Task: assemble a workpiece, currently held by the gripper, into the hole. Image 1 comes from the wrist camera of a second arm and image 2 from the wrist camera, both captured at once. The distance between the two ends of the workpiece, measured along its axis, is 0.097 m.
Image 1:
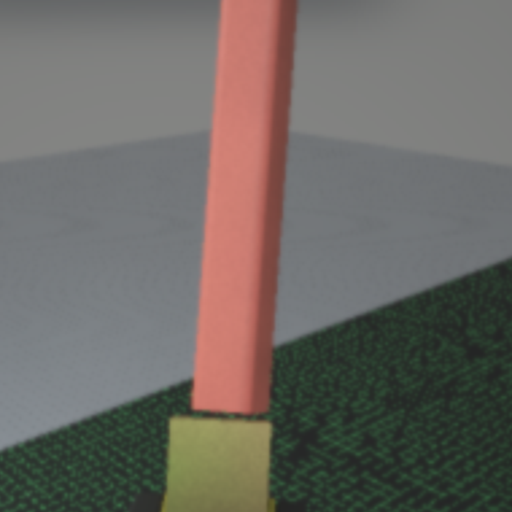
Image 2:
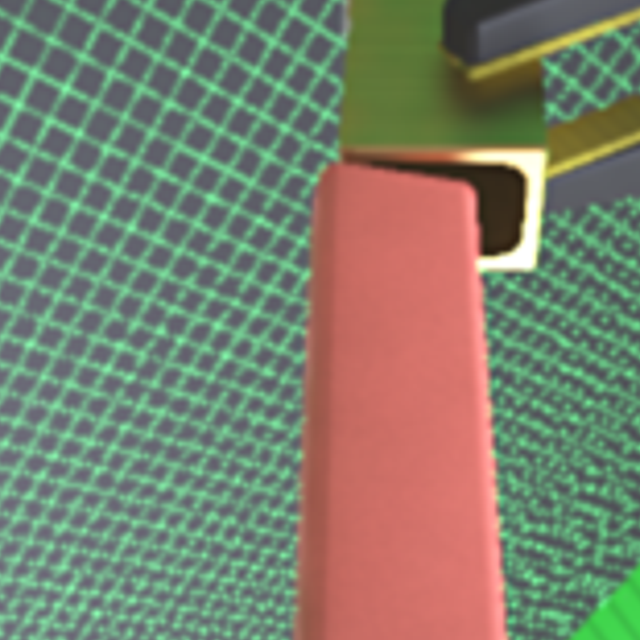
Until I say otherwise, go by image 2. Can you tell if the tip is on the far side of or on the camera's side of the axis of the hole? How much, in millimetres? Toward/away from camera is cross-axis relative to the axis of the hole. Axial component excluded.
Camera's side, 1 mm
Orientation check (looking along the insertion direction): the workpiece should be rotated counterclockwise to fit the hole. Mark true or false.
True
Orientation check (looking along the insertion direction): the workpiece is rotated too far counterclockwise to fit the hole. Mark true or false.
False
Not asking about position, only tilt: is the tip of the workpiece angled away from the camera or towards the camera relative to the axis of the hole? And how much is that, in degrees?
Away, 2 degrees
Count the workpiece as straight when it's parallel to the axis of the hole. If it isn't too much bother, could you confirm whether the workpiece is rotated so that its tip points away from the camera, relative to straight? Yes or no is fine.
Yes
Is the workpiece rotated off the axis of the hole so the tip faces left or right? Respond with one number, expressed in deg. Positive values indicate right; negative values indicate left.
-2
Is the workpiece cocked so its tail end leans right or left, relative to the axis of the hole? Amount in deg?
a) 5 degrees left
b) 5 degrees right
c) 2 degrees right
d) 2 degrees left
c
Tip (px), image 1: (231, 410)
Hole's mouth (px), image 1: (224, 419)
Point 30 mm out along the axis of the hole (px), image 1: (232, 242)
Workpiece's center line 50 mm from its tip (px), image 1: (252, 125)
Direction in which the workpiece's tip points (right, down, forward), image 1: [-0.07, 1.00, -0.01]
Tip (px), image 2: (391, 214)
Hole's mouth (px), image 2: (440, 211)
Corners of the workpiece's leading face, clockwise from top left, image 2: (320, 160), (477, 185), (456, 263), (308, 241)
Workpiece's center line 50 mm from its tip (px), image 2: (395, 560)
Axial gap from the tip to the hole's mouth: 2 mm
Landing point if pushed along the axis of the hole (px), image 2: (391, 205)
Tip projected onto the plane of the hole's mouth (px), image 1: (231, 419)
